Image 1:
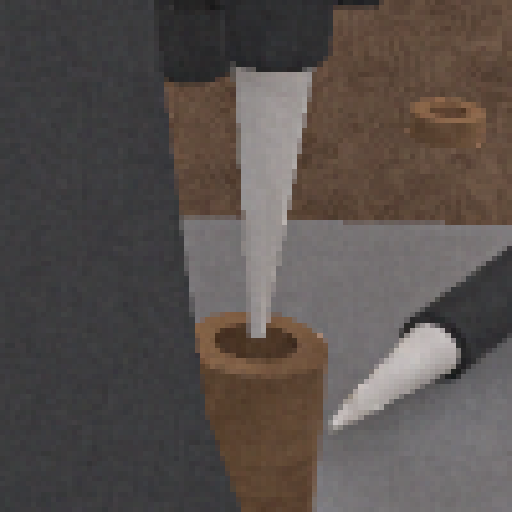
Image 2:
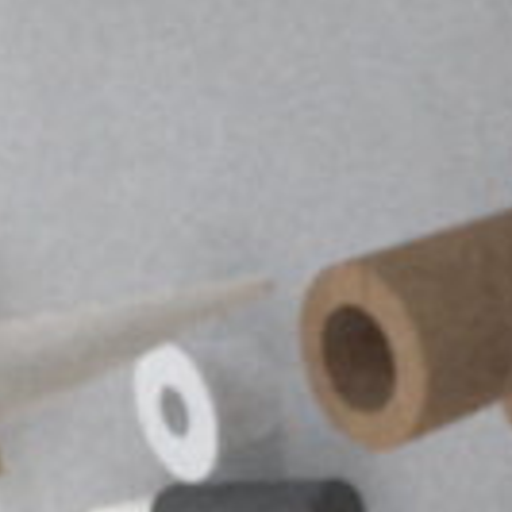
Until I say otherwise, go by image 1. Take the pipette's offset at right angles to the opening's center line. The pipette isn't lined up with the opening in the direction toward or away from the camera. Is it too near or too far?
Too near
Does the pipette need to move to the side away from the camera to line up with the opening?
Yes
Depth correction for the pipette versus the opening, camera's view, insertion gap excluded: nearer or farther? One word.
farther
